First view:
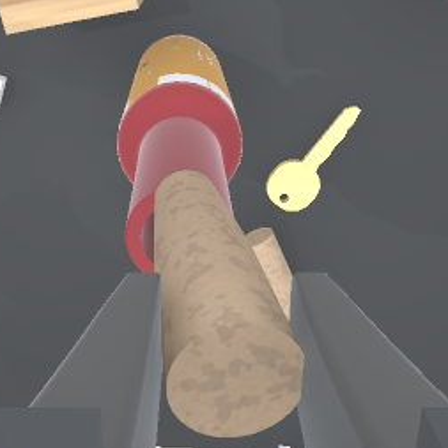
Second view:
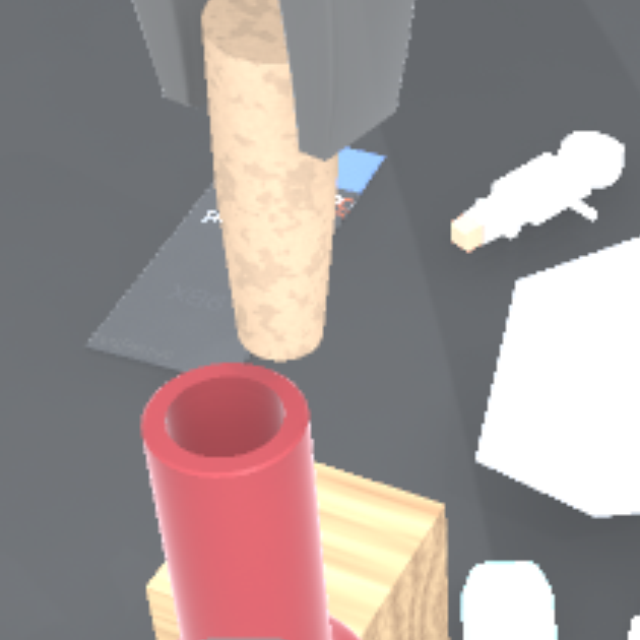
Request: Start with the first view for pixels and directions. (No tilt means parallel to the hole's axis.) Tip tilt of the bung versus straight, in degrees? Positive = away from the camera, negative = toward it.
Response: -2°

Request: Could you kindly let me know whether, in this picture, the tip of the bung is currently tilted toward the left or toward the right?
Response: The tip is tilted toward the left.

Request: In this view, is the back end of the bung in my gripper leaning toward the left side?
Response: No

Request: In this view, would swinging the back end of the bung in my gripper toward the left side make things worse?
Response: No

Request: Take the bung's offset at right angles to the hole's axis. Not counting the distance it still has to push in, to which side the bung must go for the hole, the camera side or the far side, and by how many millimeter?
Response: To the far side, 10.0 mm.

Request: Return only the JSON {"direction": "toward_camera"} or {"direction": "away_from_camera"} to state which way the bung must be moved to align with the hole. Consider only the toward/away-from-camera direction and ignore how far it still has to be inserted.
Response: {"direction": "away_from_camera"}

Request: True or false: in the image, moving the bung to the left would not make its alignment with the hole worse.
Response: True
